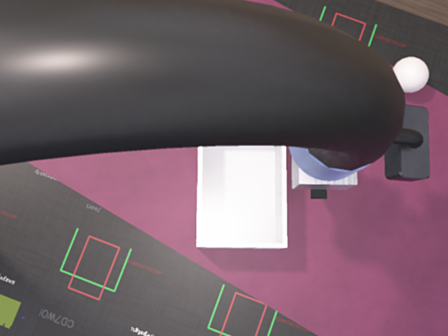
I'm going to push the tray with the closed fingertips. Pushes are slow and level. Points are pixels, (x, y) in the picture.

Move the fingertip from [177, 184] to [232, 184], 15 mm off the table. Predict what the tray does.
It slides along with almost no turn.
